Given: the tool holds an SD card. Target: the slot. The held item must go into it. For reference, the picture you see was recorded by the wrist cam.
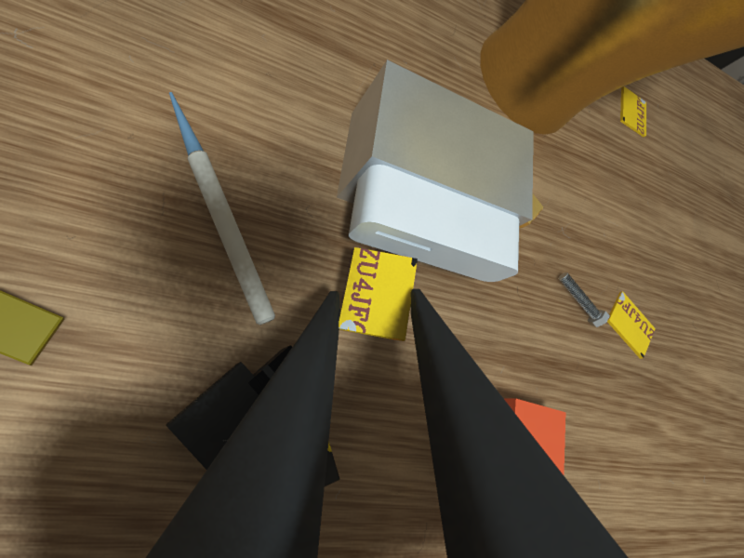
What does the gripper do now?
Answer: Tilt the SD card's back end 2° right and 3° farther from the camera, pivoting on its leading end. Roll it 23° clockwise, as seen from its back end. Shift the SD card 6.6 mm right and 1.6 mm farther from the camera. Then push it straight in.
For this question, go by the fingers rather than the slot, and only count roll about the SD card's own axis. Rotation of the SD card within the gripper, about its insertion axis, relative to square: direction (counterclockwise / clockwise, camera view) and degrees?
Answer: clockwise, 4°
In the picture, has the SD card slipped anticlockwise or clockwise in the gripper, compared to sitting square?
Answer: clockwise
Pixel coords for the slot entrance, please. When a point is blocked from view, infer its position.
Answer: [404, 241]
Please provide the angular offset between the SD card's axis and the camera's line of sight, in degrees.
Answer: 64
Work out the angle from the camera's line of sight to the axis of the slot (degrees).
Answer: 66
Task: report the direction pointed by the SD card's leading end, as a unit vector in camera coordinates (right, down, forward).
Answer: [0.17, -0.91, 0.38]
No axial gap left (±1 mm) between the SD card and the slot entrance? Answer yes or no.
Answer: No
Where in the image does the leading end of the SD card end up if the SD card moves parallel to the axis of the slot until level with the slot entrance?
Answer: [388, 237]
